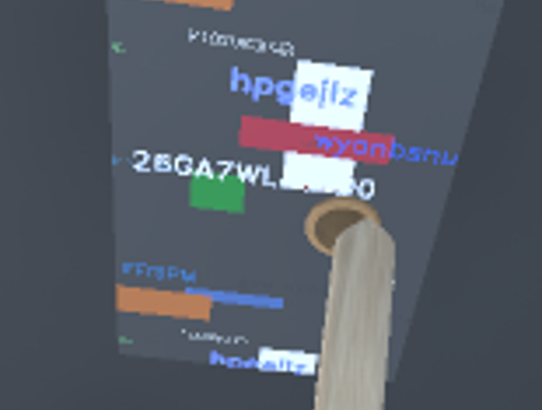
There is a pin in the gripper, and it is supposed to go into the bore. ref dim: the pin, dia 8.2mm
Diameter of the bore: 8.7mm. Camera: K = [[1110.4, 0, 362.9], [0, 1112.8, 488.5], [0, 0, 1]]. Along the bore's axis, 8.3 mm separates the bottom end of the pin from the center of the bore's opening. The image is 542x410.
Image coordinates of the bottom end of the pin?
(367,225)

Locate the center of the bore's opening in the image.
(343,231)

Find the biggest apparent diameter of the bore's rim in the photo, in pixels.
59

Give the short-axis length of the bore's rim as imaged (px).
44

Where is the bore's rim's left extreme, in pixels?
(314,230)

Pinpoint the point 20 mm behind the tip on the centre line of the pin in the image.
(356,329)

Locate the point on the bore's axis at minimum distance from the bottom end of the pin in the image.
(343,272)

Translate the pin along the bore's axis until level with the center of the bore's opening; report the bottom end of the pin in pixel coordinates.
(367,183)

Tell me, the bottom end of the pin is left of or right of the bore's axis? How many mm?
3 mm right

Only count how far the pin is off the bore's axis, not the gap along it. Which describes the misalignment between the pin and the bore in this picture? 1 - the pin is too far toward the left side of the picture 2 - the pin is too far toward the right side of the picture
2

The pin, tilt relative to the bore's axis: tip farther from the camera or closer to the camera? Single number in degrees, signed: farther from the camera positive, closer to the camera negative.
3

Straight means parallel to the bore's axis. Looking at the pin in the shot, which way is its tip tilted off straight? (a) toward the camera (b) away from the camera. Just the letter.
b

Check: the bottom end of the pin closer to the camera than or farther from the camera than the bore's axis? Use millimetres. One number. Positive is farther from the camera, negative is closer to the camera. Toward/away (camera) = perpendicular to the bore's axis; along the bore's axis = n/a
-9

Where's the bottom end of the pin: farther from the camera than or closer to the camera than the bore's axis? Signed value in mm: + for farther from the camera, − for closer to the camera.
-9

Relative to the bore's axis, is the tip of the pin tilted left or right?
right

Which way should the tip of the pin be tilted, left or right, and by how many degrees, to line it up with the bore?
Left, 4 degrees

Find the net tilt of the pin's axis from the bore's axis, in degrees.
5
